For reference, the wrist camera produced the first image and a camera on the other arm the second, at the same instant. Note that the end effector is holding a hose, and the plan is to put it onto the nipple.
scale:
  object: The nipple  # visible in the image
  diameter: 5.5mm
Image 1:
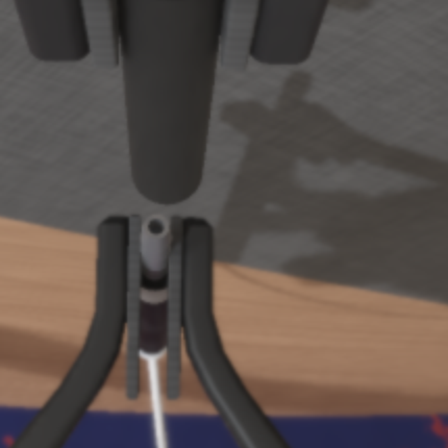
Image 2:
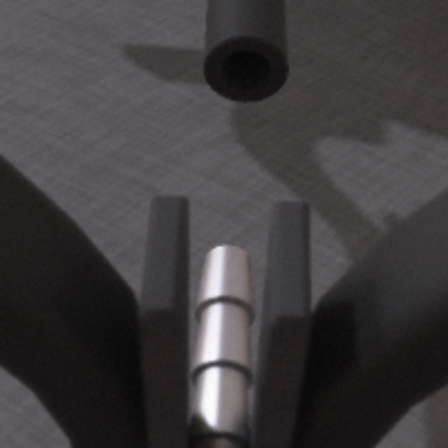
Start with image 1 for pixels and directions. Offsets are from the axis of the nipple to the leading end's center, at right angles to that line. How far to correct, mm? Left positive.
1.1 mm

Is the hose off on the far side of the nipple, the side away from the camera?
No

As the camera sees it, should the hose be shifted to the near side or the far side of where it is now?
the far side

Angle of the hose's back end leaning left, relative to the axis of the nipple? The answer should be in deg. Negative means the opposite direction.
0.9
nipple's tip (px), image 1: (156, 226)
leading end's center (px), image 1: (167, 171)
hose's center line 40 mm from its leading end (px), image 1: (169, 30)
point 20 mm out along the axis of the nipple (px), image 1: (158, 190)
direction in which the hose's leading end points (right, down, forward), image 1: [-0.01, 0.36, 0.93]
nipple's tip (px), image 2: (227, 261)
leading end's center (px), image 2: (246, 71)
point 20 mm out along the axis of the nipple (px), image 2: (233, 132)
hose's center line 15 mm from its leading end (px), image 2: (246, 7)
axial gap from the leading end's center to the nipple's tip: 30.8 mm
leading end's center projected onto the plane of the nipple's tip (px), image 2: (239, 256)
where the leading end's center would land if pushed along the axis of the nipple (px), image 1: (162, 231)

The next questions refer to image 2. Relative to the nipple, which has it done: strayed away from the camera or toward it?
toward

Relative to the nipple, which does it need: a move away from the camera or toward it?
away

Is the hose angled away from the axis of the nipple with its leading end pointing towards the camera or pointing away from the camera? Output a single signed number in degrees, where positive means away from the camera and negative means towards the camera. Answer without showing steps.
-0.9

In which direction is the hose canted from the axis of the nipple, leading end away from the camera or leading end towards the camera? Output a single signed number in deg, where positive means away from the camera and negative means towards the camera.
-0.9
